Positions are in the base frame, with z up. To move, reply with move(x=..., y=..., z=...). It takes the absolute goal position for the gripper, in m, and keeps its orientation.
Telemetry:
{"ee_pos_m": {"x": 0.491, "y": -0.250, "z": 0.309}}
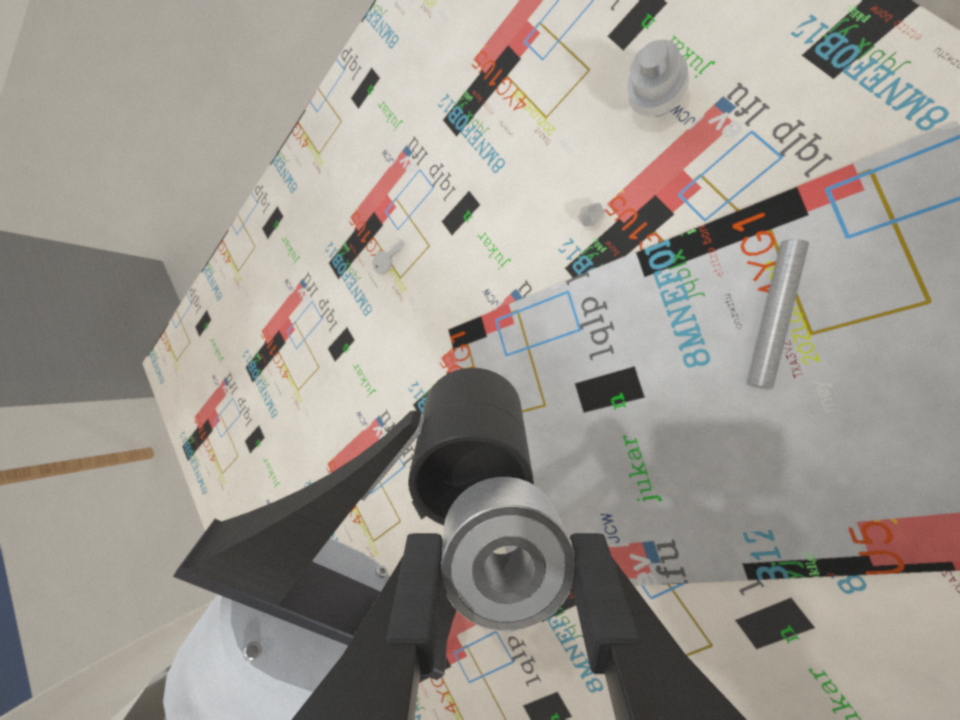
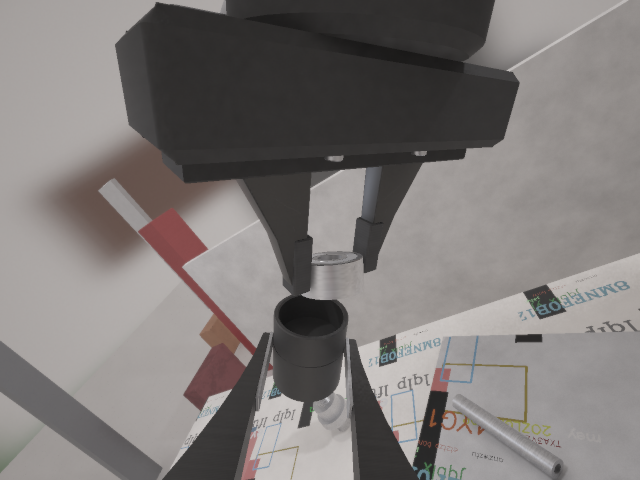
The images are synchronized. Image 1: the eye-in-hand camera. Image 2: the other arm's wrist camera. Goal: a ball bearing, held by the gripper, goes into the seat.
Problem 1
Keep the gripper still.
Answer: move(x=0.491, y=-0.250, z=0.309)
